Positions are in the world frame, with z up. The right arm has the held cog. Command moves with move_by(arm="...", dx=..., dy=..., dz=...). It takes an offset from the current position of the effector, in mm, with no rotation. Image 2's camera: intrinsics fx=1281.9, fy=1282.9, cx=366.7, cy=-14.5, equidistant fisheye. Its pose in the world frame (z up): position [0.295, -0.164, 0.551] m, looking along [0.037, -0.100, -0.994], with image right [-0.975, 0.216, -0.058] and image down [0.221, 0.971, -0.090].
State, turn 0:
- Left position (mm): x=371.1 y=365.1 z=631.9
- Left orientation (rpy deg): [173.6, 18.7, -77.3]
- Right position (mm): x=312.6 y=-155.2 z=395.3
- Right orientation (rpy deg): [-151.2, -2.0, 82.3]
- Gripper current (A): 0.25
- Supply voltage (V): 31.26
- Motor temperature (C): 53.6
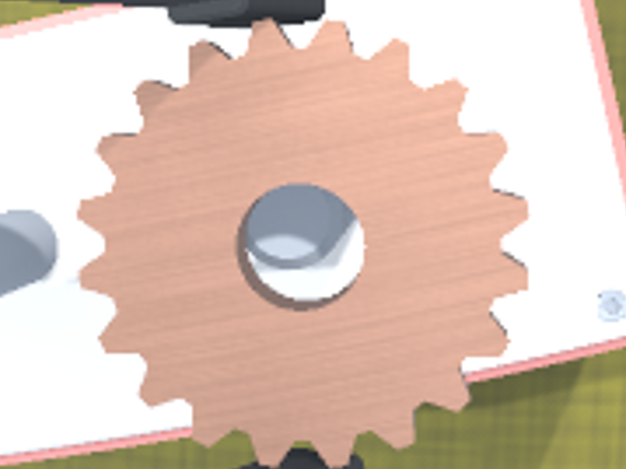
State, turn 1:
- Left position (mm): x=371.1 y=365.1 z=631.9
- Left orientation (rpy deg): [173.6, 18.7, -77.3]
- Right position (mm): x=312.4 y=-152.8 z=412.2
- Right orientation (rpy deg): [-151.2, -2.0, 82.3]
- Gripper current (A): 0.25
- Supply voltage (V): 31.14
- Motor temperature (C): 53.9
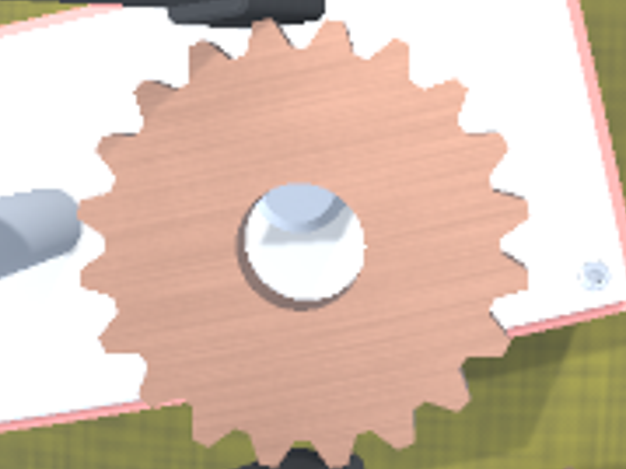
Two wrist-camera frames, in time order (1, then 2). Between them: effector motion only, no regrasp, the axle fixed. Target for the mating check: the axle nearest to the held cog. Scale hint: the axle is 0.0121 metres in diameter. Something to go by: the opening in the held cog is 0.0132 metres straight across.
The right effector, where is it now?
x=312.4 y=-152.8 z=412.2
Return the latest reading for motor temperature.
53.9 C
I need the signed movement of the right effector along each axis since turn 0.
x=-0.2 y=2.4 z=16.9
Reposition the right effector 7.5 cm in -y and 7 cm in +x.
move_by(arm="right", dx=70.0, dy=-75.0, dz=0.0)
